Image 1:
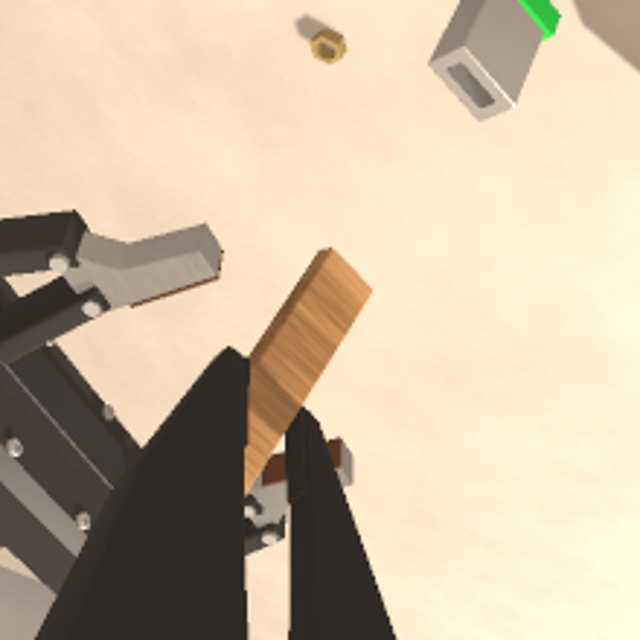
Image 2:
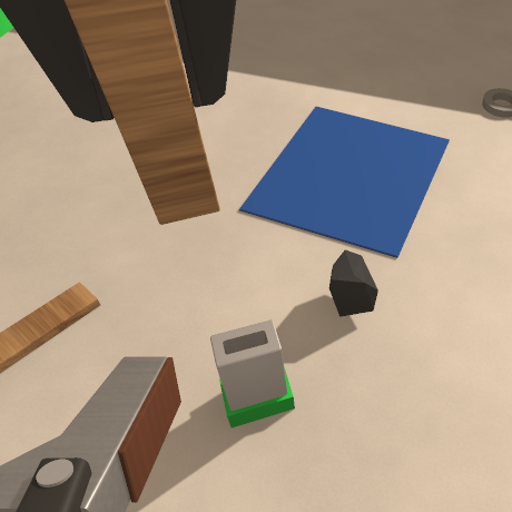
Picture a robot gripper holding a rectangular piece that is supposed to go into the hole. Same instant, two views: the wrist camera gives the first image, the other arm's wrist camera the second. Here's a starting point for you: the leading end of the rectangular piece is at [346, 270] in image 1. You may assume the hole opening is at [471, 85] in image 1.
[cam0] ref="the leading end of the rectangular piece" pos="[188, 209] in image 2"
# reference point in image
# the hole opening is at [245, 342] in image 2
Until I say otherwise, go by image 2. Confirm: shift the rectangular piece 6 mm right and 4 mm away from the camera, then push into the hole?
Not yet. Tilt the rectangular piece's back end 8.5° away from the camera, pivoting on its tip. Then make that move, and slide it straight in.
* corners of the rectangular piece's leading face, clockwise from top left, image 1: [317, 250], [332, 247], [375, 291], [360, 293]
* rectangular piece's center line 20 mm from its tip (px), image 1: [299, 344]
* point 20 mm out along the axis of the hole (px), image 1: [447, 138]
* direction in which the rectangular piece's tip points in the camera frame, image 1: [0.51, -0.77, 0.39]
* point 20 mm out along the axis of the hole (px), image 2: [237, 306]
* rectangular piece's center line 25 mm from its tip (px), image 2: [161, 130]
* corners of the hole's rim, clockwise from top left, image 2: [222, 341], [264, 329], [268, 343], [225, 355]
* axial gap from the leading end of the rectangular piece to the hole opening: 67 mm
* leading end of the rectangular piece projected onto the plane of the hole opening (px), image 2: [230, 358]
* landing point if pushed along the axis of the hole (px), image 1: [443, 75]
